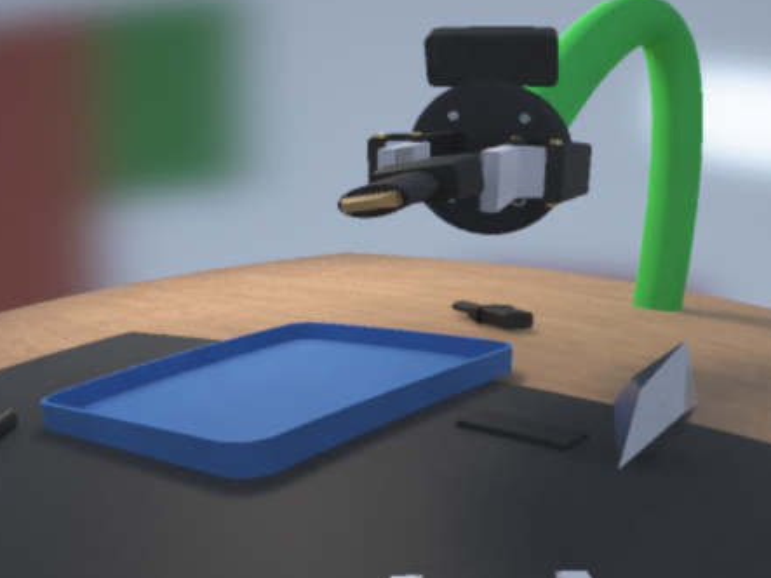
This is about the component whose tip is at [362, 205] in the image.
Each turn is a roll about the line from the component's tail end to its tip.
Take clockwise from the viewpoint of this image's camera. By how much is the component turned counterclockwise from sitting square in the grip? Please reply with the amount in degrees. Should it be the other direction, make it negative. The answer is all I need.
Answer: 9
